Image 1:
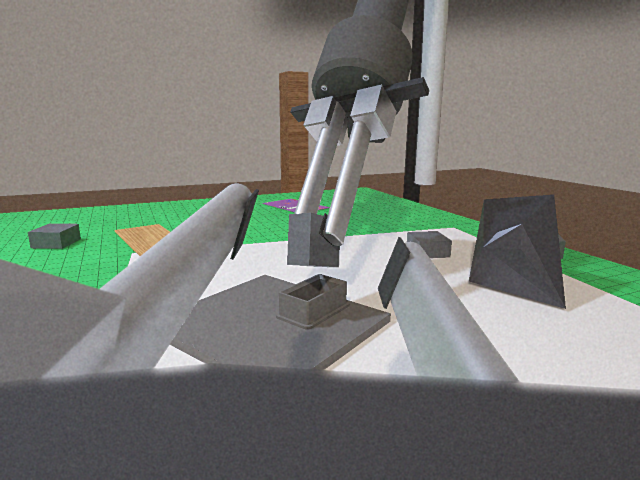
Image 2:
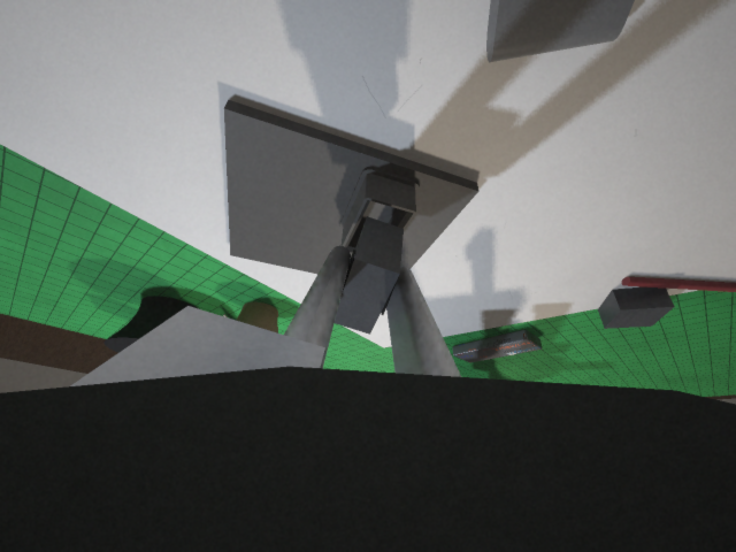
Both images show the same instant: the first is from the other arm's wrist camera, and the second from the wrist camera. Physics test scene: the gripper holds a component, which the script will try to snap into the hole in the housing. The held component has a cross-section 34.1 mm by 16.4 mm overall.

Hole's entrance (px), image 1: (313, 286)
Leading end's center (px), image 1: (313, 266)
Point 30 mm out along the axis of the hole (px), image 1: (313, 241)
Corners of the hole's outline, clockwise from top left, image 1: (285, 291), (320, 275), (341, 281), (306, 299)
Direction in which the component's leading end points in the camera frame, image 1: [-0.04, 1.00, -0.08]
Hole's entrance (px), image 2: (375, 233)
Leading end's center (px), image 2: (372, 253)
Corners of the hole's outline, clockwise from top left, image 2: (370, 204), (407, 214), (379, 256), (347, 249)
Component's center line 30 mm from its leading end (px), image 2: (363, 298)
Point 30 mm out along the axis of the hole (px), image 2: (372, 288)
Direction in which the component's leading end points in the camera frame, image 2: [0.13, -0.61, 0.78]
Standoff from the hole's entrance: 13.1 mm
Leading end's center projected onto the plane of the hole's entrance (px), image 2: (374, 231)
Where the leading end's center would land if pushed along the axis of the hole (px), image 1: (313, 285)

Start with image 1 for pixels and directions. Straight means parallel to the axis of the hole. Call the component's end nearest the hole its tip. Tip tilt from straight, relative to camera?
21° toward the camera.

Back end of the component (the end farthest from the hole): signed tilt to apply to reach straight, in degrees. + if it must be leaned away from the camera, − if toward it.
-21°

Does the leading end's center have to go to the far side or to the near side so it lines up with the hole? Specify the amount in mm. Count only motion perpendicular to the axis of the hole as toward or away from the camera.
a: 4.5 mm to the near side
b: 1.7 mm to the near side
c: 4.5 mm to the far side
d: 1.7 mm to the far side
b

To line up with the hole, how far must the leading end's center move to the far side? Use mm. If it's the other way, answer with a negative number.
-1.7

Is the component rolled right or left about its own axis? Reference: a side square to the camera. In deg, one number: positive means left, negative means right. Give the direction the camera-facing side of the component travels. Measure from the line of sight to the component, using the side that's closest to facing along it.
34

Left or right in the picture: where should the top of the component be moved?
Left

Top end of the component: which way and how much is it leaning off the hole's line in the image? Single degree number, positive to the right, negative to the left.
2°

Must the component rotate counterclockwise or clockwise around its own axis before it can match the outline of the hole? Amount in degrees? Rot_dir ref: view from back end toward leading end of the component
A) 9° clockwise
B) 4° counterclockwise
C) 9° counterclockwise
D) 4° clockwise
D

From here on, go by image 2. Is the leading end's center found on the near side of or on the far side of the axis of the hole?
Near side
